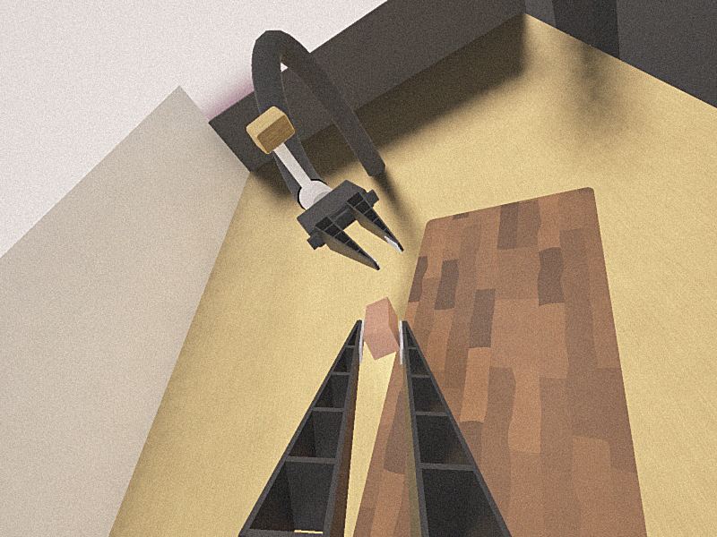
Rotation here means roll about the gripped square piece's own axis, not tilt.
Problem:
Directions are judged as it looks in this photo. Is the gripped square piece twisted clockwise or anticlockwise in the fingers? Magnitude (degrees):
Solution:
26 degrees anticlockwise
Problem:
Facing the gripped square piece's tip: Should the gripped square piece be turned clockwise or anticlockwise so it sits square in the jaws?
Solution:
anticlockwise
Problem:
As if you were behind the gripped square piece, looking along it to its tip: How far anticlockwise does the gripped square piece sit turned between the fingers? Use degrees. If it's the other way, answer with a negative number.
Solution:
26
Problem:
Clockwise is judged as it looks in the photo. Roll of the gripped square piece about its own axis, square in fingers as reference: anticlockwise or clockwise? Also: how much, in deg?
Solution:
26 degrees anticlockwise
